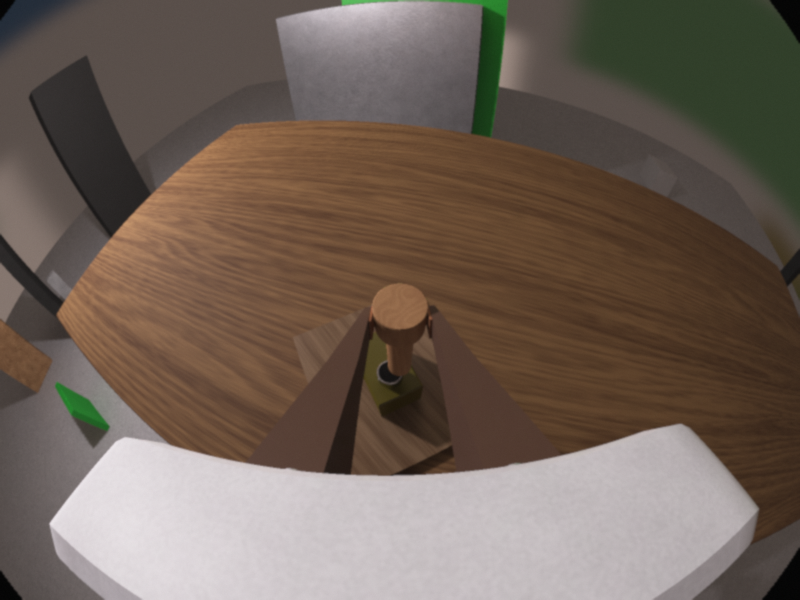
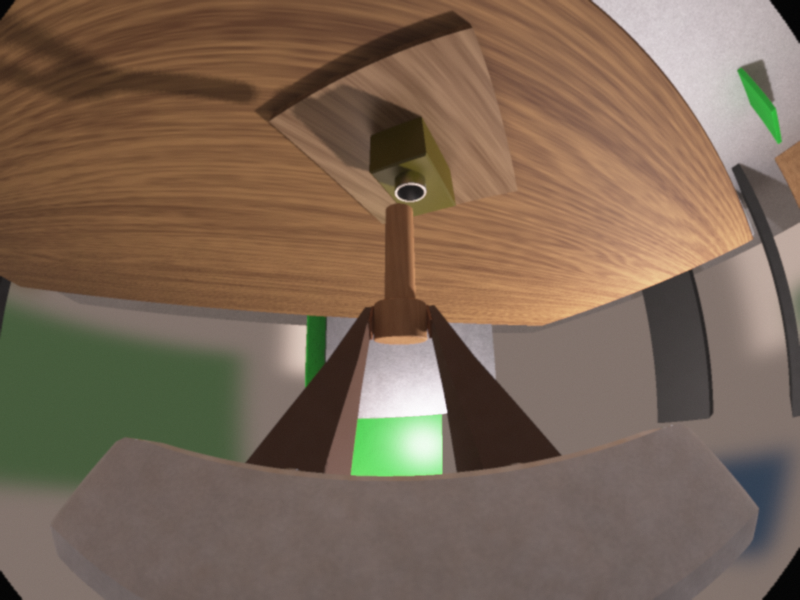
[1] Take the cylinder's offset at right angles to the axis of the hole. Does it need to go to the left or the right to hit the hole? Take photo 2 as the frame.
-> right
